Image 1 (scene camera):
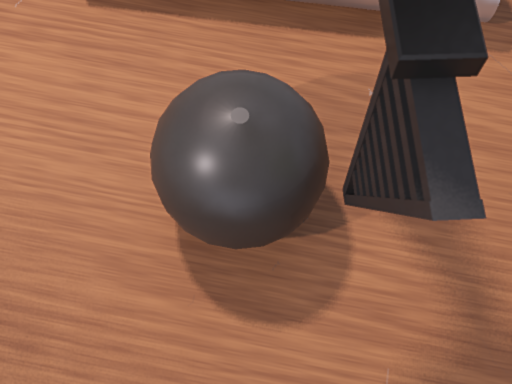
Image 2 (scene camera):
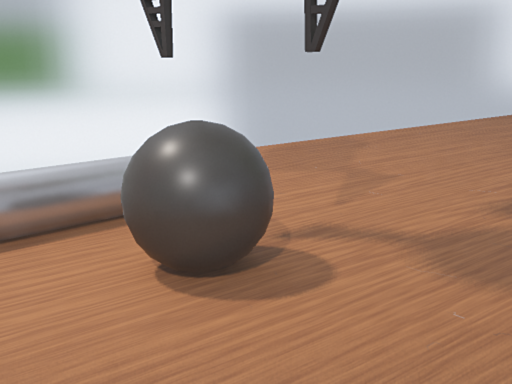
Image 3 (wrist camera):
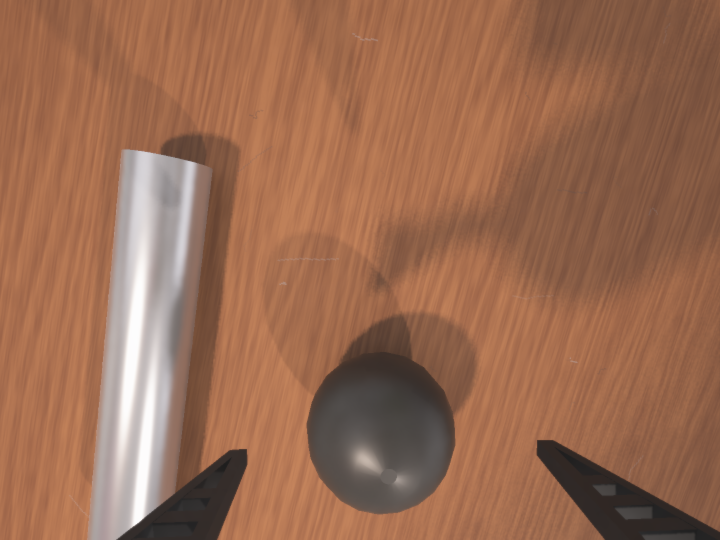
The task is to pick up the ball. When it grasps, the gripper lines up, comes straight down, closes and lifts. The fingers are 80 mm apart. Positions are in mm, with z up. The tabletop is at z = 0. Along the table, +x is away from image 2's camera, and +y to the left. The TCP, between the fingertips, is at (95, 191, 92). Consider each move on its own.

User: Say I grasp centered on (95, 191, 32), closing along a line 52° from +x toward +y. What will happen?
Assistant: A finger catches its edge, and pushes it aside.

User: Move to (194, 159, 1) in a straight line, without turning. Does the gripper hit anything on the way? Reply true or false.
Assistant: true

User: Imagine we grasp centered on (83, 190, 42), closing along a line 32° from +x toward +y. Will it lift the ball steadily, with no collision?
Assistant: No.

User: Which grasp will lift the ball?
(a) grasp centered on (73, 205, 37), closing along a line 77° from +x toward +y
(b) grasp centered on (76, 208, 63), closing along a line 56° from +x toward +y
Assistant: (a)
